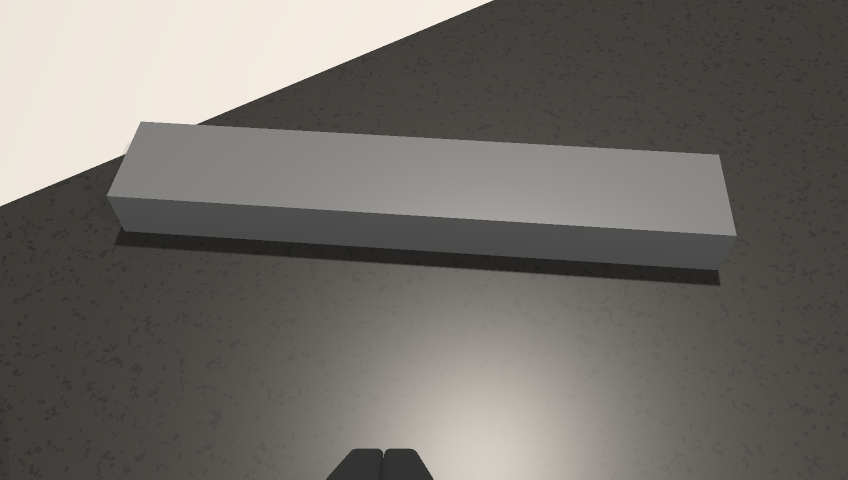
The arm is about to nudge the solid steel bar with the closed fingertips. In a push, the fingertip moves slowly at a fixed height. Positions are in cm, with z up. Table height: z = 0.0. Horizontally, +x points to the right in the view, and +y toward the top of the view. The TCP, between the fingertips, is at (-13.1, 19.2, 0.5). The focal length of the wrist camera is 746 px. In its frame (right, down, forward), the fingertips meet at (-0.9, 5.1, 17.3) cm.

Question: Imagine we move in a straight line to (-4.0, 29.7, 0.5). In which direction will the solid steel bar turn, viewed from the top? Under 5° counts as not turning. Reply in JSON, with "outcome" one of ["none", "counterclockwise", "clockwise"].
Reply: {"outcome": "counterclockwise"}
